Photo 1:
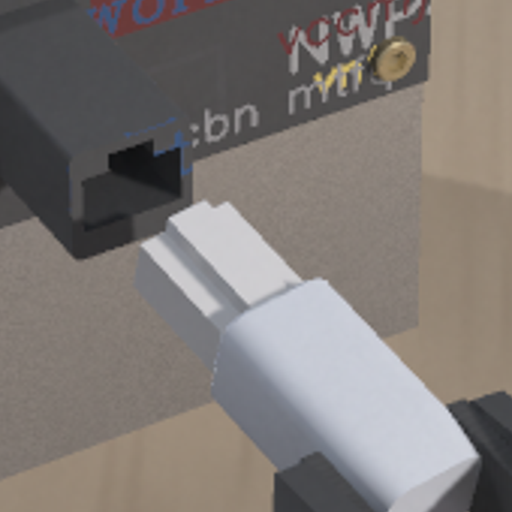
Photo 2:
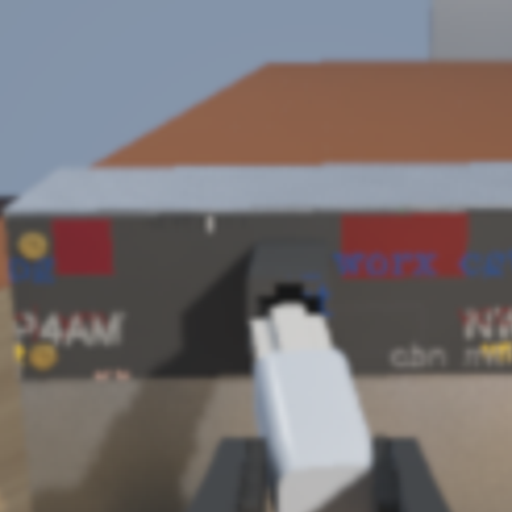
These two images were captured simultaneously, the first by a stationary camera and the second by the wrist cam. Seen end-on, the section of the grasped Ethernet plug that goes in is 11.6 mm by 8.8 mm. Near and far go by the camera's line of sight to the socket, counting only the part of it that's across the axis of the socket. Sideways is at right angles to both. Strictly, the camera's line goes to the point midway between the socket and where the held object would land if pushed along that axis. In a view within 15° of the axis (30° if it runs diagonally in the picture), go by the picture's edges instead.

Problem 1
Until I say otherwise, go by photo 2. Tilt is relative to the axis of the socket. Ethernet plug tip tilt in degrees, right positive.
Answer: -10

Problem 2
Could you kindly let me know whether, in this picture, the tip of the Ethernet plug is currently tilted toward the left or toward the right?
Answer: The tip is tilted toward the left.

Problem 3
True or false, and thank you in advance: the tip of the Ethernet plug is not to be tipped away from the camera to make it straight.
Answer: False

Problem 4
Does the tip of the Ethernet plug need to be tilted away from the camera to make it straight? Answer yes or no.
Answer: yes
